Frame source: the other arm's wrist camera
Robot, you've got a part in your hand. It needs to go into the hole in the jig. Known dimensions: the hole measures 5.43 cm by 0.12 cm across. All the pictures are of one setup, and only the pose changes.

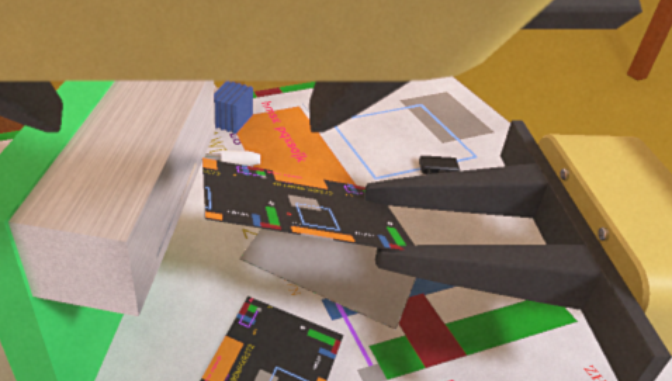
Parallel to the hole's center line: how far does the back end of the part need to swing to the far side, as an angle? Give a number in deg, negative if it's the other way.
-18.8

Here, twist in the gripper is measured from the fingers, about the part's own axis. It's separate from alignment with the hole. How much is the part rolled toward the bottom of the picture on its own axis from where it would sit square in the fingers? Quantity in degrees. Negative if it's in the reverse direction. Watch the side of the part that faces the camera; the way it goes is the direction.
-16.3

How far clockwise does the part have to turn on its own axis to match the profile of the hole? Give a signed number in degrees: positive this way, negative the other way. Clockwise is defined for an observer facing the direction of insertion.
-16.7
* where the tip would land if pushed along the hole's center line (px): (185, 182)
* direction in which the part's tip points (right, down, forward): [-0.97, -0.19, -0.13]
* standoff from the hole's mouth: 8 mm

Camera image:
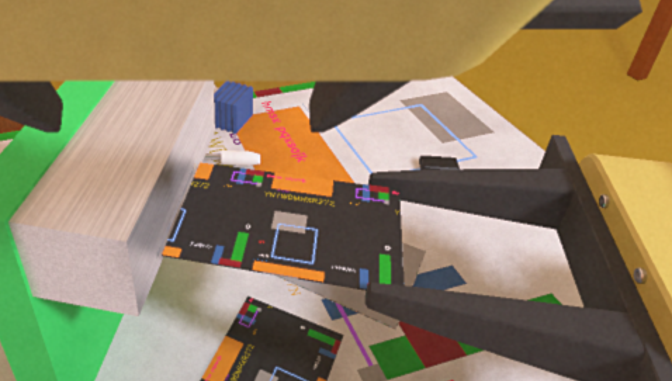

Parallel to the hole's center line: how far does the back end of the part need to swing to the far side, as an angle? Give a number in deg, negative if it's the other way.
0.0

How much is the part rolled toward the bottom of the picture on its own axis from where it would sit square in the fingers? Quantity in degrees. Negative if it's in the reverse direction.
0.0

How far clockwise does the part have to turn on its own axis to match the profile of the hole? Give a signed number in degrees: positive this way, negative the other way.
0.0
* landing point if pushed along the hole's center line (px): (178, 204)
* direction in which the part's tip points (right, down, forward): [-0.98, -0.11, 0.19]
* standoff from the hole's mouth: 2 mm

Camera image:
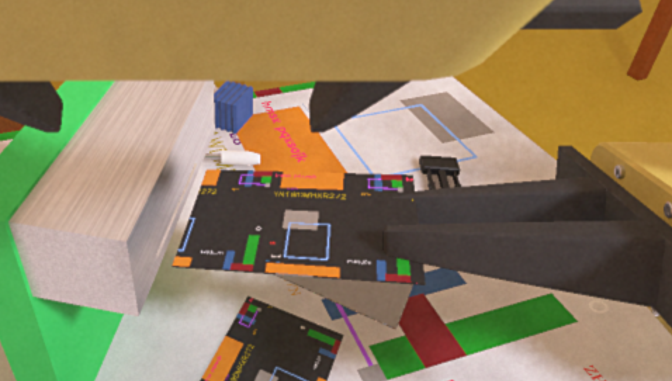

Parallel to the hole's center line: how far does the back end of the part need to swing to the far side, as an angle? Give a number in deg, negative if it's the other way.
4.0

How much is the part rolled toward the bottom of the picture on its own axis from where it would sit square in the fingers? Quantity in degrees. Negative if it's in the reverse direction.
20.2

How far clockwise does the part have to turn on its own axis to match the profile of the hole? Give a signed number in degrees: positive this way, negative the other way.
0.2
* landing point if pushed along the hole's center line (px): (175, 211)
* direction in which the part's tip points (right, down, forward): [-0.97, 0.00, 0.24]
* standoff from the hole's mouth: 6 mm

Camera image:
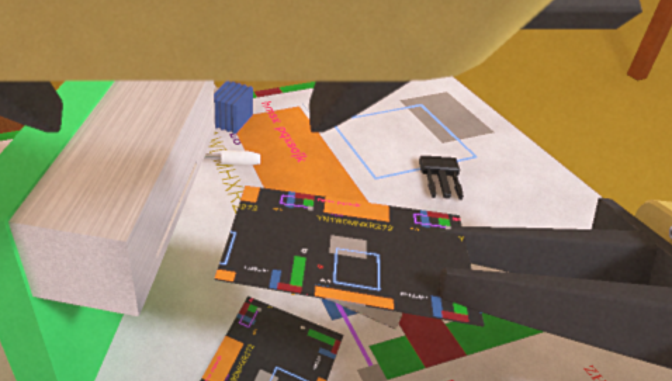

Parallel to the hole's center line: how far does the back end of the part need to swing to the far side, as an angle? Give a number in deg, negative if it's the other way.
0.0

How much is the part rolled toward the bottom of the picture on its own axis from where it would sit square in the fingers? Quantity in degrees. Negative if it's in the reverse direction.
16.7

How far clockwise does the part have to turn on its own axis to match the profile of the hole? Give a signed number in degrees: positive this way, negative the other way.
-5.5
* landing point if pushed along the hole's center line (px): (170, 218)
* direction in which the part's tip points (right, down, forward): [-0.98, -0.11, 0.19]
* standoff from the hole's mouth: 24 mm

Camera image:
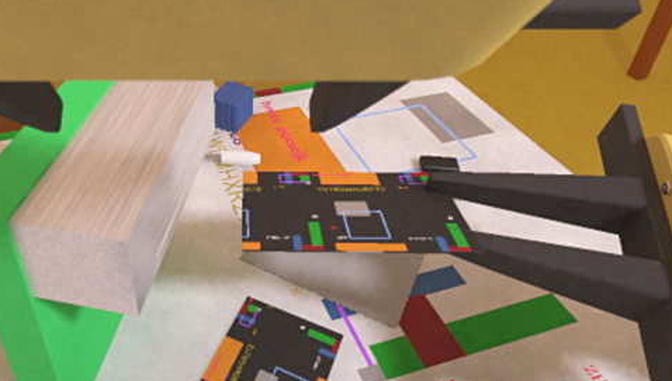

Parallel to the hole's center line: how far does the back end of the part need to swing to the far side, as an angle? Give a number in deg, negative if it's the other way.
-8.1

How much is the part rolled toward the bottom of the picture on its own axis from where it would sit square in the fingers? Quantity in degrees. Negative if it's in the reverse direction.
-23.9

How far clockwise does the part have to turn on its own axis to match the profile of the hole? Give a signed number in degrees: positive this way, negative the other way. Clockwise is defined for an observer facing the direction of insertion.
-9.3
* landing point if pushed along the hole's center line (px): (181, 197)
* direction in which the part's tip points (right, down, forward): [-1.00, 0.00, 0.03]
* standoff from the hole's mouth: 25 mm

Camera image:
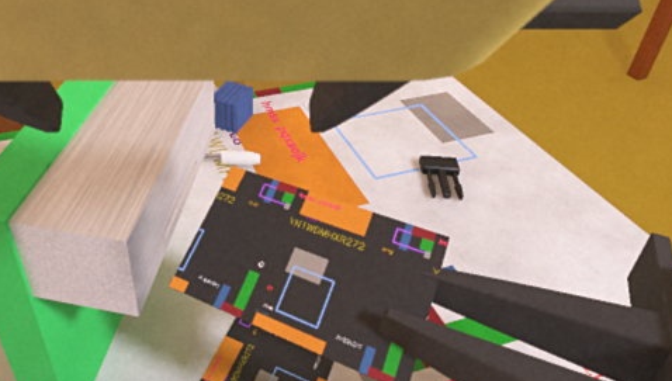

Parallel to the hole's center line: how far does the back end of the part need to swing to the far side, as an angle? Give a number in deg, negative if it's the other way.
10.8

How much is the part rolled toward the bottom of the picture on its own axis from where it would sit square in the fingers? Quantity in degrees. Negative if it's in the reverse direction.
25.7

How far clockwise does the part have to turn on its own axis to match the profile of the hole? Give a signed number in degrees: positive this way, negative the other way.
21.4
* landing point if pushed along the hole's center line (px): (172, 217)
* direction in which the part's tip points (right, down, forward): [-0.88, -0.25, 0.40]
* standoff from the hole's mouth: 12 mm

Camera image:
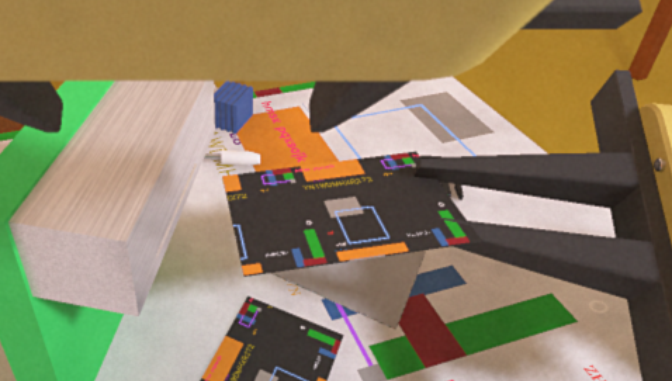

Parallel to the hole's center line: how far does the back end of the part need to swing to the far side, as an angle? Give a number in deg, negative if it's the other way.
-13.9

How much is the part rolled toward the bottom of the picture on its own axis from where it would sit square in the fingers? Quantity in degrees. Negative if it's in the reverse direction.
-25.3

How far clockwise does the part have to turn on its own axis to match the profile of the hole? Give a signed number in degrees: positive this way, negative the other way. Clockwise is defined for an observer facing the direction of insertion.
-1.6
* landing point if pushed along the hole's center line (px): (171, 212)
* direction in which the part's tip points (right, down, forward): [-0.99, 0.12, -0.10]
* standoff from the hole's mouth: 24 mm

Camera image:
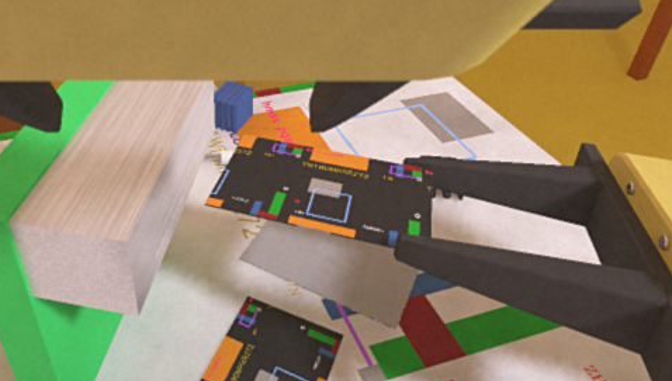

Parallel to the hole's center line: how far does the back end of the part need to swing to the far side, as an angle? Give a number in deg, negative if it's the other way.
4.0

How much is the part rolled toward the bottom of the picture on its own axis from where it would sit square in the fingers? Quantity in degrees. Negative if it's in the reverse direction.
5.3

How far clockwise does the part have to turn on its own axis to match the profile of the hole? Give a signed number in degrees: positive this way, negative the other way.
-4.2
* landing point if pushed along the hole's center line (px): (195, 162)
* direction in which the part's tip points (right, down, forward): [-0.95, -0.17, 0.27]
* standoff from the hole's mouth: 14 mm
